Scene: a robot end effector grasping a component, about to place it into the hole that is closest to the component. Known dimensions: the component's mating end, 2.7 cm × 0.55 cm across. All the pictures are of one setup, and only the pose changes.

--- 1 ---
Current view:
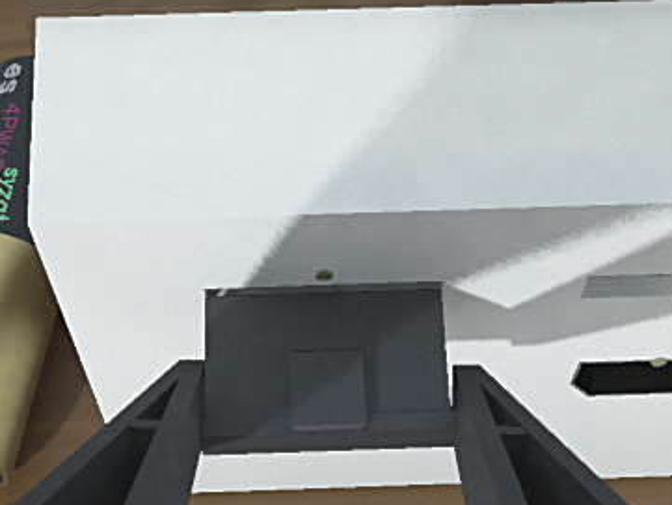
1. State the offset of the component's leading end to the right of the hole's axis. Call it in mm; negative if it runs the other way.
-0.1
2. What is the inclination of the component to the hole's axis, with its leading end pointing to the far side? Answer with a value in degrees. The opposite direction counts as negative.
0
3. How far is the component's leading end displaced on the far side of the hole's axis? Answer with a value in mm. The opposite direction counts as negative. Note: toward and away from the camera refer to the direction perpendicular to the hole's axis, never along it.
0.1
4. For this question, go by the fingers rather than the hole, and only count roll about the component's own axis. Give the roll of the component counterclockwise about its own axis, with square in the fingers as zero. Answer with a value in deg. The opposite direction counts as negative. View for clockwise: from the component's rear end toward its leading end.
0
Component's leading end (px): (323, 301)
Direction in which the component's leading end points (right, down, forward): [-0.04, -0.93, 0.37]

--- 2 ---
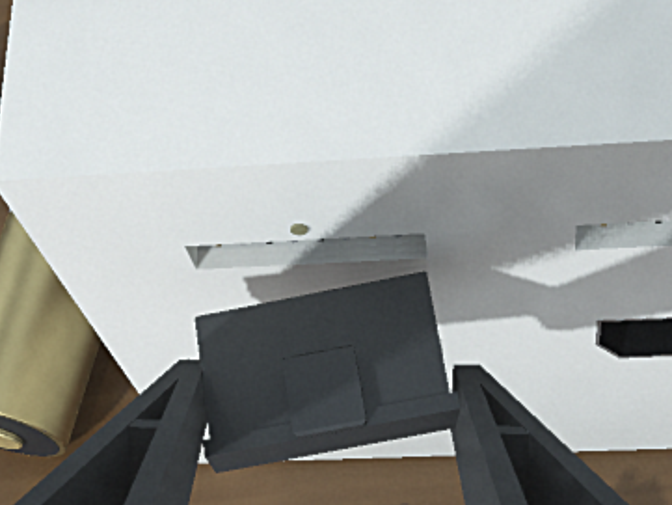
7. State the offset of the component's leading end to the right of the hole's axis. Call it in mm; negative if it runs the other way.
0.8
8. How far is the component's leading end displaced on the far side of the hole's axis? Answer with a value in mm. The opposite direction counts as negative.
3.6
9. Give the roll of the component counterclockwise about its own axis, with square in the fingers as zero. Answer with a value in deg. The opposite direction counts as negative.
8
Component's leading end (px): (313, 302)
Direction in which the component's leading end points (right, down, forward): [-0.15, -0.92, 0.36]

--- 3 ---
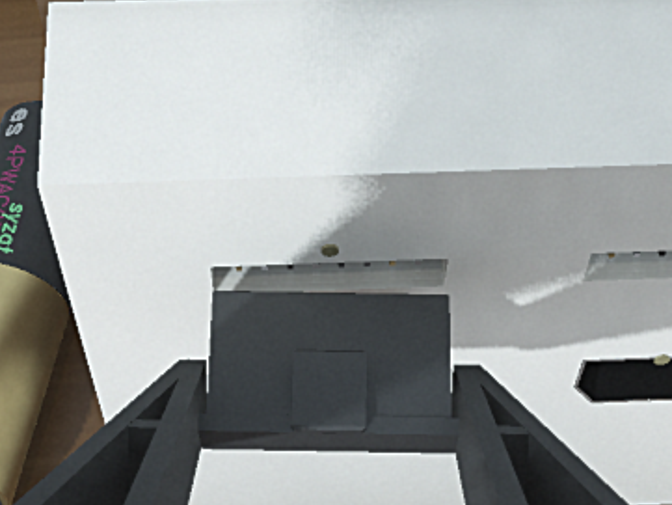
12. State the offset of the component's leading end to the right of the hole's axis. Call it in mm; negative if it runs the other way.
0.0
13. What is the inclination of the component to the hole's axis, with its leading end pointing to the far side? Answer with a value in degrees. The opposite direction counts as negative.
-6
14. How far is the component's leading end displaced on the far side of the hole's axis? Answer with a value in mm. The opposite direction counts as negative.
0.1
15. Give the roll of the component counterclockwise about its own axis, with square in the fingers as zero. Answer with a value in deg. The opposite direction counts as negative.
0
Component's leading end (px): (330, 302)
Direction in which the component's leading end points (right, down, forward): [0.02, -0.93, 0.37]

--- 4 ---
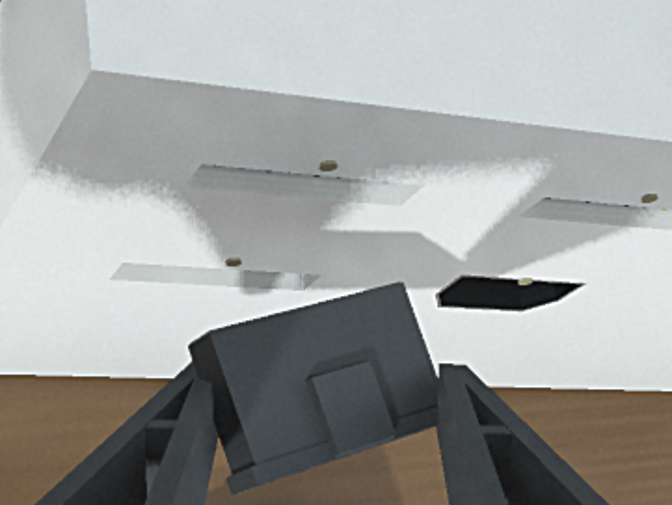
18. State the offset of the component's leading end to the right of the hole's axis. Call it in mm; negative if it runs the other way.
-2.6
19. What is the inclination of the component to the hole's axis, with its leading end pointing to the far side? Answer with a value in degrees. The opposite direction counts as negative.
-12
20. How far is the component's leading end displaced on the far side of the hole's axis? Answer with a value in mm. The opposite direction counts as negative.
4.8
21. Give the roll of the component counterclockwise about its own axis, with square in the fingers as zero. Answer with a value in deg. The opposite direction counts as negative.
-32
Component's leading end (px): (298, 311)
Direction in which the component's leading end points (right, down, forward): [-0.33, -0.94, 0.06]
